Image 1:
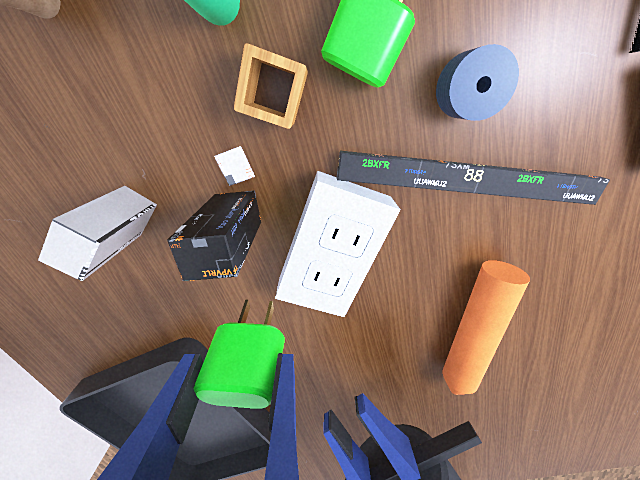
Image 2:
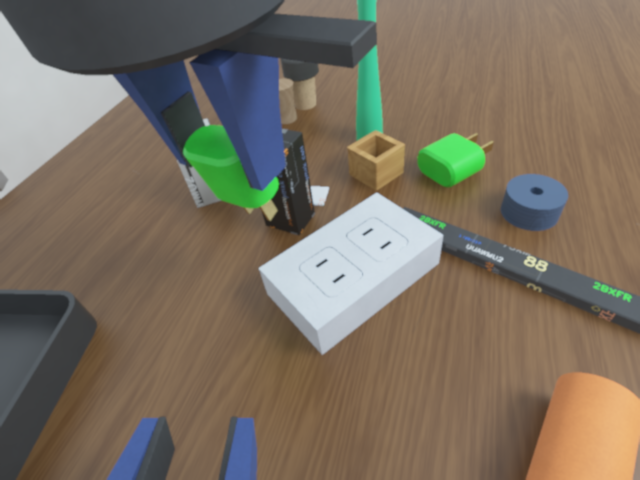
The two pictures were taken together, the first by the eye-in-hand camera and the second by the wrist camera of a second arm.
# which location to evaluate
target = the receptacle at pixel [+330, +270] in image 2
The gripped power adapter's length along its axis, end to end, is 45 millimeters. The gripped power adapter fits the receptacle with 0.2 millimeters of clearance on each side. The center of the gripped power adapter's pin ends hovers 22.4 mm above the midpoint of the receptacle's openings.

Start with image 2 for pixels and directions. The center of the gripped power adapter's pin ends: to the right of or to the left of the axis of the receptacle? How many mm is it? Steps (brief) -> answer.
Tip at [262, 212], receptacle at [330, 270]
Gap along the axis ≈ 22.4 mm
Pushed straight in, it lands at [271, 244]
Its miss has a component of 51.5 px left
Scale that way ≈ 2.04 px/mm
Offset = 51.5 / 2.04 = 25.2 mm
So: 25.2 mm left

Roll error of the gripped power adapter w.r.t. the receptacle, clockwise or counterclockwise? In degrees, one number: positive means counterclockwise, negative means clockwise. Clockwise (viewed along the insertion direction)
20

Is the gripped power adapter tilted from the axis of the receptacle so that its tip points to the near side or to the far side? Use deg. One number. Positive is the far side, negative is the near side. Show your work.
Tip at [262, 212]
30 mm back along its center line: [233, 168]
If it were straight, that would be at [247, 159]
The difference has a component of 4.5 px to the near side
At about 1.36 px/mm, that's 4.5 / 1.36 = 3.3 mm
Its back end leans asin(3.3 / 30) = 6° that way, so its tip points to the far side
So: 6

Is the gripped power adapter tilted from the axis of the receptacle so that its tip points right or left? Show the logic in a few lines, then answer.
Tip at [262, 212]
30 mm back along its center line: [233, 168]
If it were straight, that would be at [247, 159]
The difference has a component of 15.4 px left
At about 2.42 px/mm, that's 15.4 / 2.42 = 6.4 mm
Its back end leans asin(6.4 / 30) = 12° that way, so its tip points right
So: right

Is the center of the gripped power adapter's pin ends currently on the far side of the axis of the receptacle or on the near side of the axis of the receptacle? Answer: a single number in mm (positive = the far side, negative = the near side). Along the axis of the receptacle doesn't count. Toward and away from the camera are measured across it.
25.2
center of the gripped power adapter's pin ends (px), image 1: [260, 303]
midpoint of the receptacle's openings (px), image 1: [326, 279]
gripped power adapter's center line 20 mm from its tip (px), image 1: [249, 339]
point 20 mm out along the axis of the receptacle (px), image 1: [328, 301]
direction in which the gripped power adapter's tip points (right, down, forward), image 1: [0.07, -0.64, 0.77]
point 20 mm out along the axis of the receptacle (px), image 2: [326, 241]
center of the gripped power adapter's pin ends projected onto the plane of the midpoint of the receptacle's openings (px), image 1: [267, 277]

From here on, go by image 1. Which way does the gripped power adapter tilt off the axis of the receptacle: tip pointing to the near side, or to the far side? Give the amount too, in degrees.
14° to the near side

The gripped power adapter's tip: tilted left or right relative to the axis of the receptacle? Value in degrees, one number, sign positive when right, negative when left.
3
